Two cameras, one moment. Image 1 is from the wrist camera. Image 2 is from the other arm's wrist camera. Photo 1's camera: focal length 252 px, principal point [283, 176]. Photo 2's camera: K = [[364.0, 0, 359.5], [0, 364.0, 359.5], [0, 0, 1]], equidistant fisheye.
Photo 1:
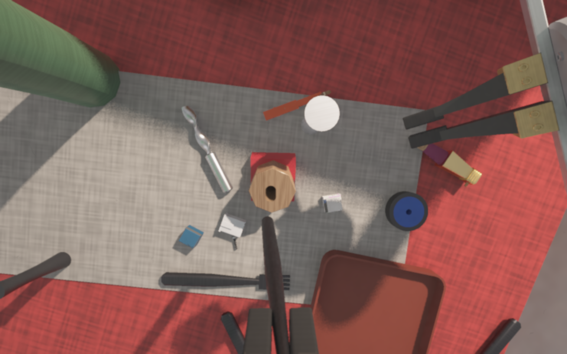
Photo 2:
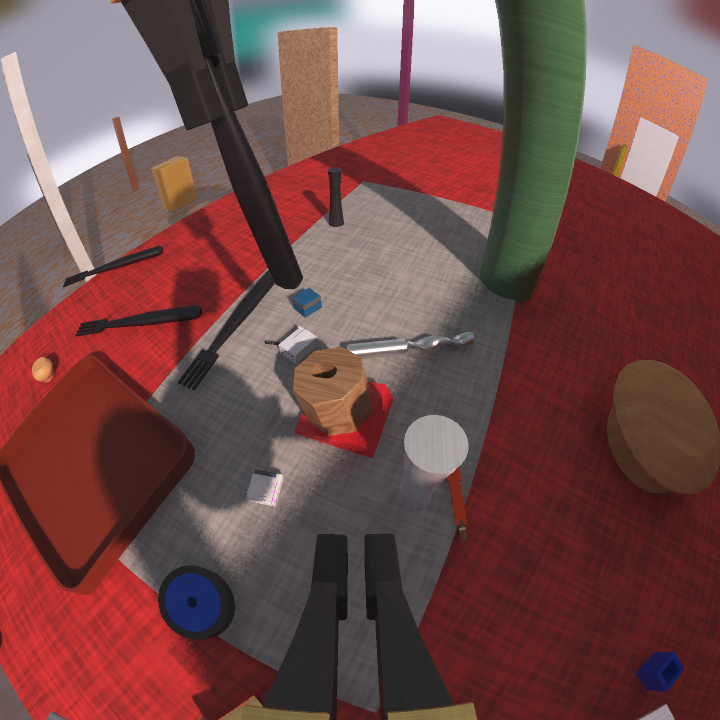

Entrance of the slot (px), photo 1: [270, 193]
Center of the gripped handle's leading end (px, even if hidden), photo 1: [267, 223]
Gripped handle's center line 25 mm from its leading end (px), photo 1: [269, 239]
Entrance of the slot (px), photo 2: [323, 371]
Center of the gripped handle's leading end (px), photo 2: [291, 285]
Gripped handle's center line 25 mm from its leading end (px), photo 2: [275, 247]
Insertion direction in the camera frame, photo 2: [0.19, 0.67, 0.72]
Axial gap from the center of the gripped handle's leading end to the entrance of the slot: 67.4 mm
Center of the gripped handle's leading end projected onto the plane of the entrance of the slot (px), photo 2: [324, 370]
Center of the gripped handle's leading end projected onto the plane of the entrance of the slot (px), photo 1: [270, 193]
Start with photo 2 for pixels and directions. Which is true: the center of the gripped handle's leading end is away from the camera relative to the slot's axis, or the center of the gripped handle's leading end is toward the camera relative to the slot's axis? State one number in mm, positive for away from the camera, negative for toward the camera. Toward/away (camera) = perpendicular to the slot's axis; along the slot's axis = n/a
0.4
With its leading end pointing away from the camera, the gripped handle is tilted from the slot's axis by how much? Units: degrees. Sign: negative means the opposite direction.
5
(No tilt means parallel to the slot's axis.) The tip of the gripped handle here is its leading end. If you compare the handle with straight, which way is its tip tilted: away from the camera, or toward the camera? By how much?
Away from the camera, 5 degrees
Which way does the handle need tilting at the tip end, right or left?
Left
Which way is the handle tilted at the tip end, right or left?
Right
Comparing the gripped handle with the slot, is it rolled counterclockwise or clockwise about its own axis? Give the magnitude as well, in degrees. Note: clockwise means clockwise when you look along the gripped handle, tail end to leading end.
Counterclockwise, 4 degrees
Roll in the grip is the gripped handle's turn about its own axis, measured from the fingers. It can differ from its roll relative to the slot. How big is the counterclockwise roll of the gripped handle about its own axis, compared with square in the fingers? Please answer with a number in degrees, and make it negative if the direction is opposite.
2
